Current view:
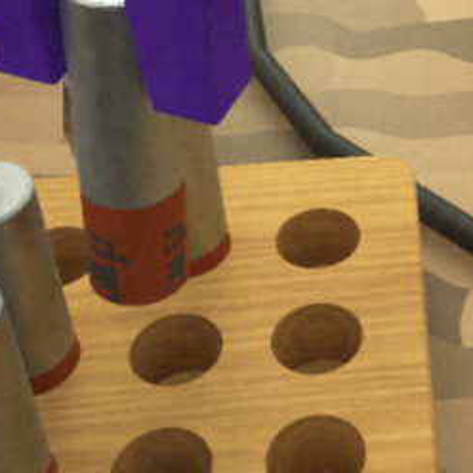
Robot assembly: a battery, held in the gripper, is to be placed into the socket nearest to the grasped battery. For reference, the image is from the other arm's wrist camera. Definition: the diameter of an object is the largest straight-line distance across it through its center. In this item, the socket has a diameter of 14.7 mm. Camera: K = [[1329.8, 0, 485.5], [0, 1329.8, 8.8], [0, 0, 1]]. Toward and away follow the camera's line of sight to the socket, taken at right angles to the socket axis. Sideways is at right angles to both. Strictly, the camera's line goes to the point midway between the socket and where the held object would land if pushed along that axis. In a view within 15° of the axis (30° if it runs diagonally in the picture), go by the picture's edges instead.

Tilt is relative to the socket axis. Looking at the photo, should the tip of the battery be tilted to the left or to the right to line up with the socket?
To the right.
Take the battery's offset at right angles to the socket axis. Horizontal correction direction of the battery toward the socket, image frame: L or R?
R
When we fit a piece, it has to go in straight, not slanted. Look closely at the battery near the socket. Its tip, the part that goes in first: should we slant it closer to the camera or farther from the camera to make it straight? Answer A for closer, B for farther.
B
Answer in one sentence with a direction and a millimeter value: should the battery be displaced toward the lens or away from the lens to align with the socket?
It should be displaced 4.3 mm away from the lens.
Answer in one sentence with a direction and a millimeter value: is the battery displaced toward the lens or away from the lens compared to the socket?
It is displaced 4.3 mm toward the lens.
